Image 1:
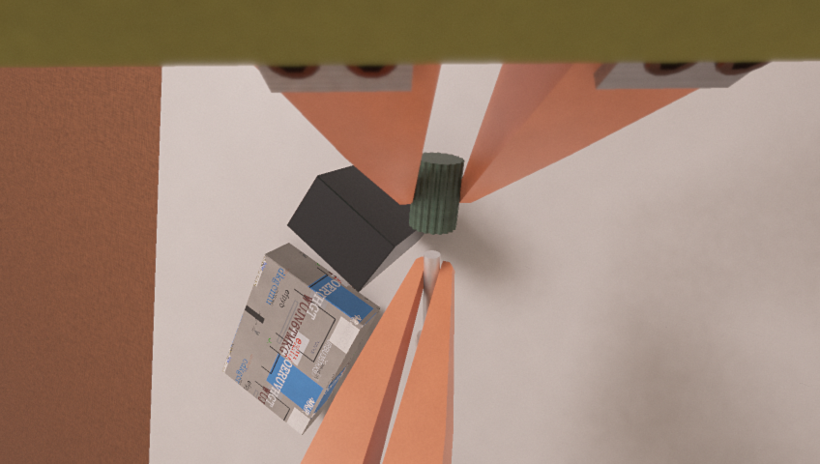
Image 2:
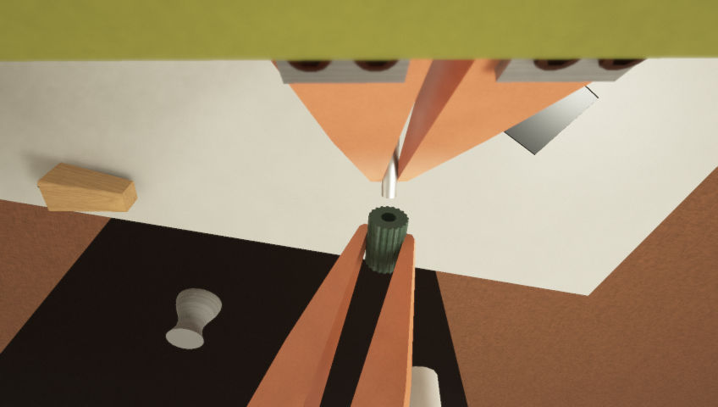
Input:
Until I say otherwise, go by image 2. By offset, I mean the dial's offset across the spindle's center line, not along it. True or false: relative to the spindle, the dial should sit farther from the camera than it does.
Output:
False

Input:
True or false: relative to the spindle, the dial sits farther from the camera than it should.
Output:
True

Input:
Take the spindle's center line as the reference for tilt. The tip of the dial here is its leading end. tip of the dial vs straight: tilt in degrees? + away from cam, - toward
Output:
-3.3°

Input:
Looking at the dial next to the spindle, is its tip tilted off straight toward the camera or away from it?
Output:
Its tip is tilted off toward the camera.

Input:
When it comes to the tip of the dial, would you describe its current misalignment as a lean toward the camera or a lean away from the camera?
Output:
Toward

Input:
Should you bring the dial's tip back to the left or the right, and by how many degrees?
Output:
The left, 3.4°

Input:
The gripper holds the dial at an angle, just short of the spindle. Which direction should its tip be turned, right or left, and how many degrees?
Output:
Left, 3.4 degrees
